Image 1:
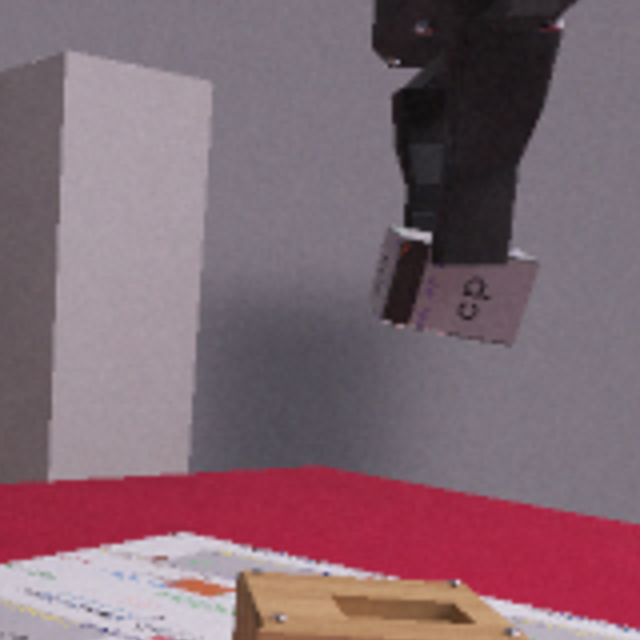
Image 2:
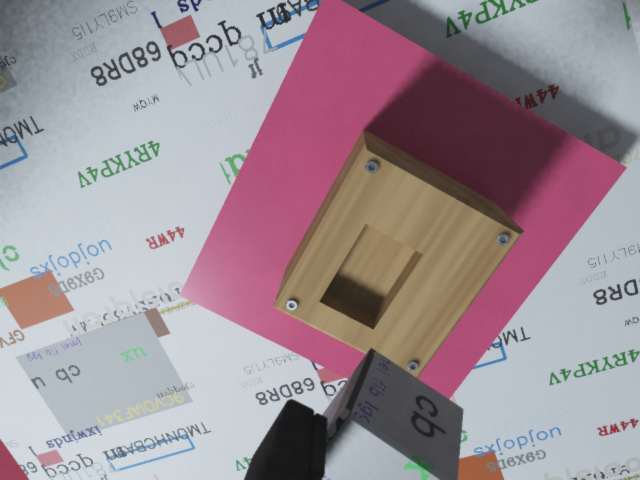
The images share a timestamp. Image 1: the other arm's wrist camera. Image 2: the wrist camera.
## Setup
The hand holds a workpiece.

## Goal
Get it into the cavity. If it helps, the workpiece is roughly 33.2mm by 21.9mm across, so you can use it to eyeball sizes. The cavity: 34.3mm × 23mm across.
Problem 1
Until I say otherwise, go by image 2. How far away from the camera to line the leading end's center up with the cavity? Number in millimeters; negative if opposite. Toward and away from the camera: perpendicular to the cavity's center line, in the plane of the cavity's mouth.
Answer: -1.5
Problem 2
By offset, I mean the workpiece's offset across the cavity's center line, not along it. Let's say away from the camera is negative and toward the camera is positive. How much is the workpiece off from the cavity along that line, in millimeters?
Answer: -1.5 mm
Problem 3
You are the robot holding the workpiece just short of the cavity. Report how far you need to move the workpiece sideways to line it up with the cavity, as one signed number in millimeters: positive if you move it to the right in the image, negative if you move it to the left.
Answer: +0.9 mm
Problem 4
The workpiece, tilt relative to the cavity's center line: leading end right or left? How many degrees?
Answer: right, 14°
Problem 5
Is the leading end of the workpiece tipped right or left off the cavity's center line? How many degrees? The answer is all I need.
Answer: right, 14°
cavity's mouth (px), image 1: (400, 609)
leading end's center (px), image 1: (437, 325)
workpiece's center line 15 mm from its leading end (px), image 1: (454, 267)
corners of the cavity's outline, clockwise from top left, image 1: (329, 594), (453, 601), (478, 624), (344, 616)
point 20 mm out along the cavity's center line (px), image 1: (408, 536)
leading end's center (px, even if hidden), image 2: (376, 426)
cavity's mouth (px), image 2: (369, 278)
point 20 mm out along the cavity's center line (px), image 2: (371, 304)
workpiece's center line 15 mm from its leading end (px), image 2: (359, 477)
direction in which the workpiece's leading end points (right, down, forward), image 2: [0.31, -0.32, 0.89]
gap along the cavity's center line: 75.6 mm
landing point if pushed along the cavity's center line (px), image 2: (367, 282)
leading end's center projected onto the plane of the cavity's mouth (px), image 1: (407, 609)
